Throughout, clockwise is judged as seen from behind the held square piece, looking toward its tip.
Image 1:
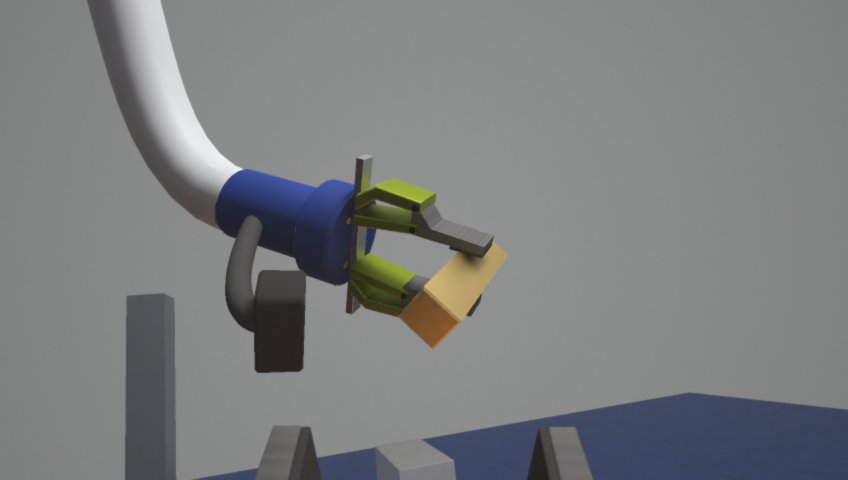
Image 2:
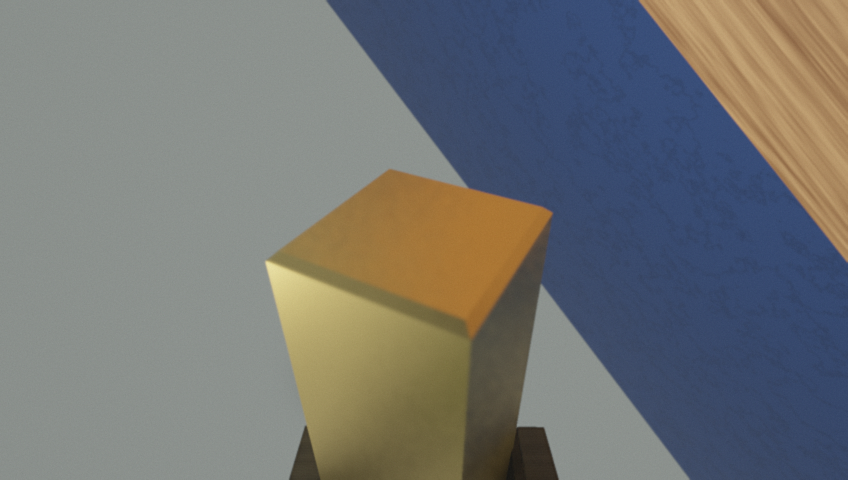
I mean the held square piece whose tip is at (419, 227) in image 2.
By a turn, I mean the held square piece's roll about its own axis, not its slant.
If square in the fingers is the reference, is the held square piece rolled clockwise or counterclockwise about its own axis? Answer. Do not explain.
counterclockwise
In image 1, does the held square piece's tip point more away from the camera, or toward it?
toward
